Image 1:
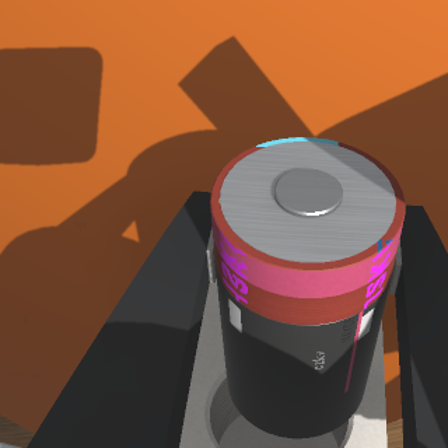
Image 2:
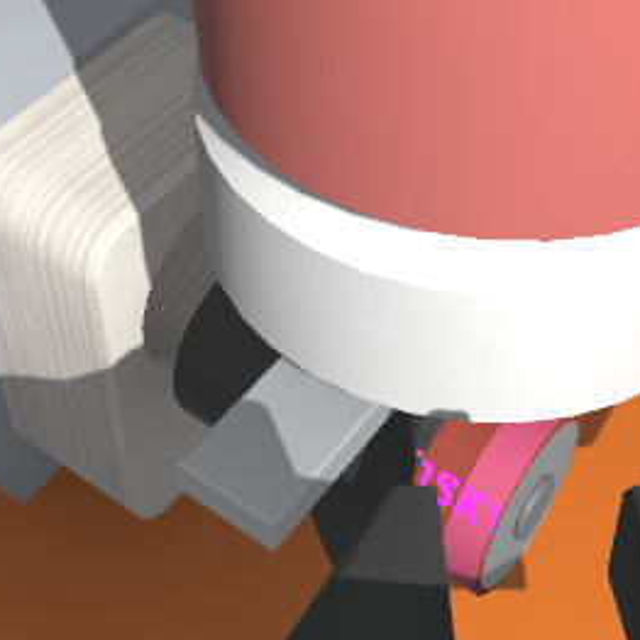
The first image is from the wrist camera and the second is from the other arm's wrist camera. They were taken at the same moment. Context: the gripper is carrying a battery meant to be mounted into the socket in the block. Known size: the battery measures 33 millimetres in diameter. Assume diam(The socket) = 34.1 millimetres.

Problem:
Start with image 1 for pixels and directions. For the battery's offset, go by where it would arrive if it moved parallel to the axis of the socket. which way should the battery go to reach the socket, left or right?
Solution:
left

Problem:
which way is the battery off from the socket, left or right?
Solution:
right

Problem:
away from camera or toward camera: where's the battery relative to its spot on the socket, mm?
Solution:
away from camera, 5.6 mm

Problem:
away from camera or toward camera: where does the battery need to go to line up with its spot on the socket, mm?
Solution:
toward camera, 5.6 mm

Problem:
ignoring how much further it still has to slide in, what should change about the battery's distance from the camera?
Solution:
make it closer
